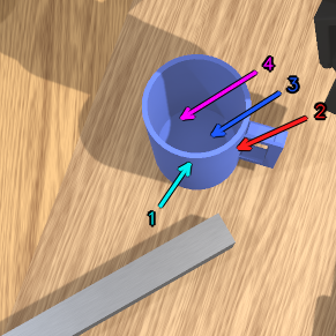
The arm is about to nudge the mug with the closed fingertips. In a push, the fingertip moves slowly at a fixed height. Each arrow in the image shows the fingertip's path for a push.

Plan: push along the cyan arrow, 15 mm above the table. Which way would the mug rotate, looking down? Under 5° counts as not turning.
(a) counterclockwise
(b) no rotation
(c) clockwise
b
